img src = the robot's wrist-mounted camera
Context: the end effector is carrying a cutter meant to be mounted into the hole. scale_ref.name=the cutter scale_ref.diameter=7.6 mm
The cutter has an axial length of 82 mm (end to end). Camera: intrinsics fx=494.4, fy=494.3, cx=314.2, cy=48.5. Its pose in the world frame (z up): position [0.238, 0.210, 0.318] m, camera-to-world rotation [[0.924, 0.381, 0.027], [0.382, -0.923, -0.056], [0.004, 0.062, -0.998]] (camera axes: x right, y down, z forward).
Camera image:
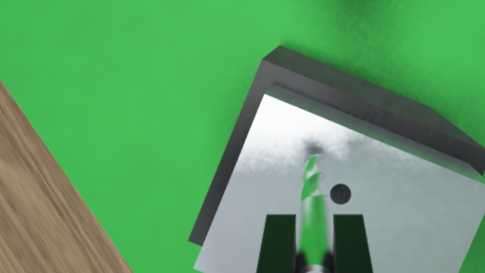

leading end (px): (314, 158)
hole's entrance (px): (340, 194)
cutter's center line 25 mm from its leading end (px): (314, 182)
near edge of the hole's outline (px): (339, 183)
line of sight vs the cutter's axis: 16°
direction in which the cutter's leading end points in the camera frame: [0.00, -0.06, 1.00]
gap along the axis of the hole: 5 mm
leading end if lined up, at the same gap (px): (341, 199)
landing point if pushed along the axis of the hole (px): (314, 154)
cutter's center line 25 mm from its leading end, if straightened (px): (314, 182)
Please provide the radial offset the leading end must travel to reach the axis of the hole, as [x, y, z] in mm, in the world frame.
[14.2, -9.8, 0.0]
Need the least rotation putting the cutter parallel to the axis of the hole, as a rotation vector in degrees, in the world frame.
[0, 0, 0]
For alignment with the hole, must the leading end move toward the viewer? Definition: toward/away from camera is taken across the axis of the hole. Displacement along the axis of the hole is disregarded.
no
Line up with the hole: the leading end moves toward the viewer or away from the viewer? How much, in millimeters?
away, 15 mm
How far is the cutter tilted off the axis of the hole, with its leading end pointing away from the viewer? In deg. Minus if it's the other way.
0
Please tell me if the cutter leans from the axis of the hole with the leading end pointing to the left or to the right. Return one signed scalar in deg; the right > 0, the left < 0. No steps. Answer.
0
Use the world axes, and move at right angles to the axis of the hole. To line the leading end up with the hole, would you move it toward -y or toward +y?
-y
